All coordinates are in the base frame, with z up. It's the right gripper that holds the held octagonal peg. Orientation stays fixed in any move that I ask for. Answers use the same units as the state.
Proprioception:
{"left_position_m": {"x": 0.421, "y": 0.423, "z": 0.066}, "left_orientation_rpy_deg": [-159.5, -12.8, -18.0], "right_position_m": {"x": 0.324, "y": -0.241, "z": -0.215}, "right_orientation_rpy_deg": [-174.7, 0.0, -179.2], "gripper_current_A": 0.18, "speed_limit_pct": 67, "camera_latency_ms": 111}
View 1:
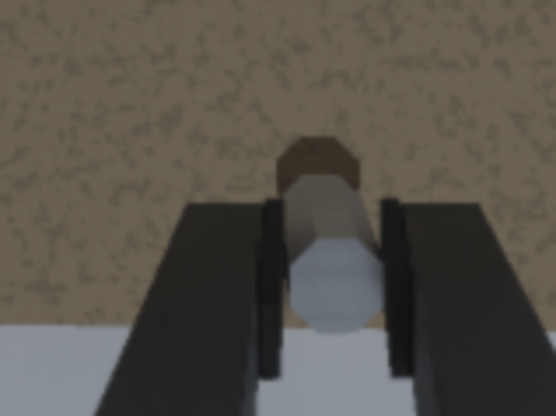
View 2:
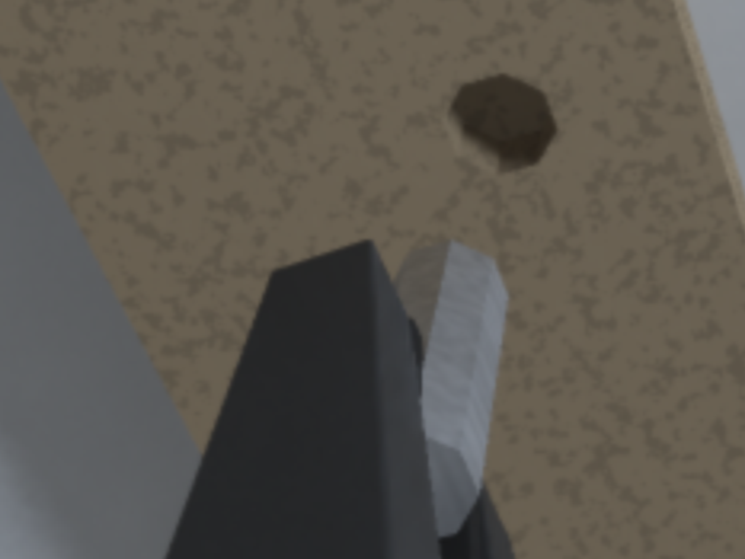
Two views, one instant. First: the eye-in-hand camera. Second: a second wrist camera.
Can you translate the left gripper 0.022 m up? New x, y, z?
{"x": 0.421, "y": 0.423, "z": 0.088}
